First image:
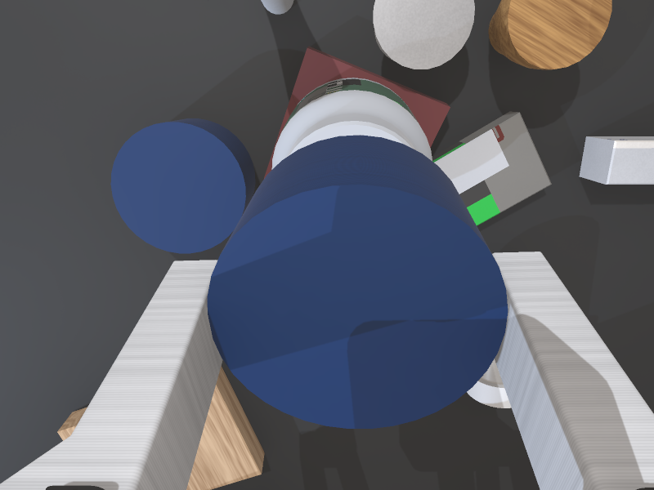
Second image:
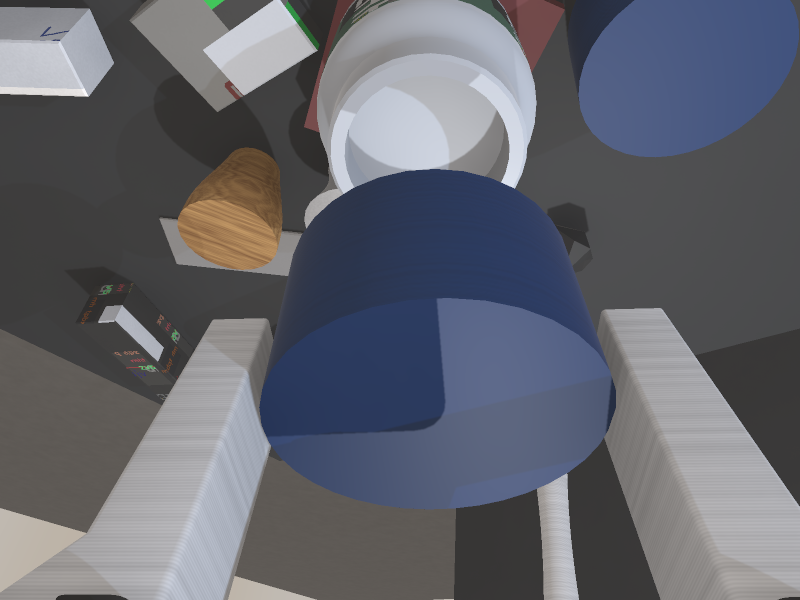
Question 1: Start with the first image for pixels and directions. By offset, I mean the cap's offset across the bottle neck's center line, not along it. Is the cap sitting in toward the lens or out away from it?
in

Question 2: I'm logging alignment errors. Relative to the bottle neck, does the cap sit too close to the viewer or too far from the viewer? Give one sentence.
It sits too close to the viewer.
